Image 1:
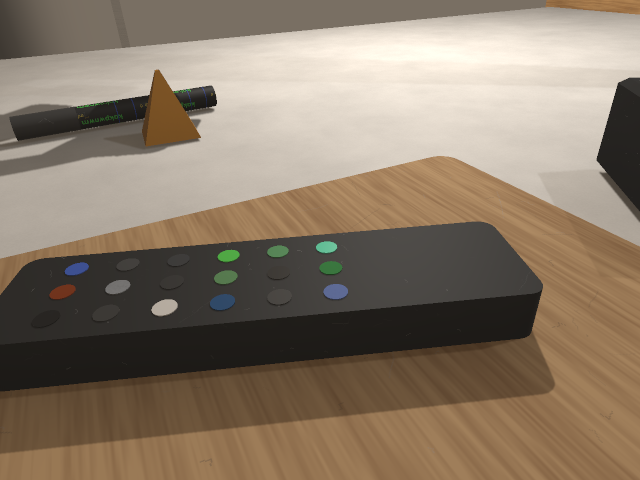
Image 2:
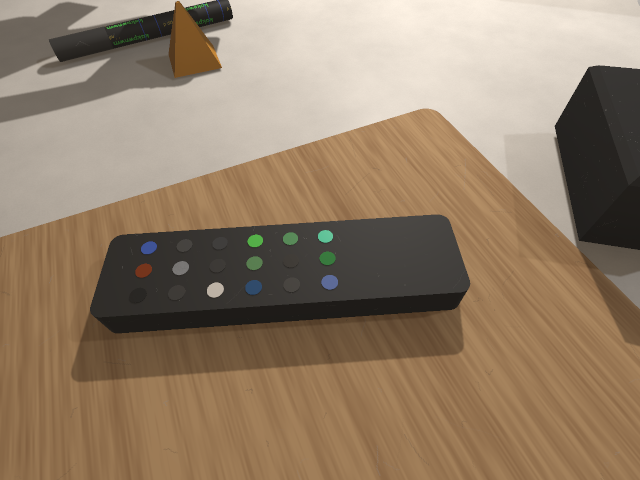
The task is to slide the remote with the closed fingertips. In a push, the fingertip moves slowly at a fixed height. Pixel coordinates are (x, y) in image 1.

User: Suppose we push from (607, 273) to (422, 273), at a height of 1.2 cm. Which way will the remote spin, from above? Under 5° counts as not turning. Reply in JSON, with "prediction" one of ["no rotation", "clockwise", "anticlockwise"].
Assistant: {"prediction": "no rotation"}
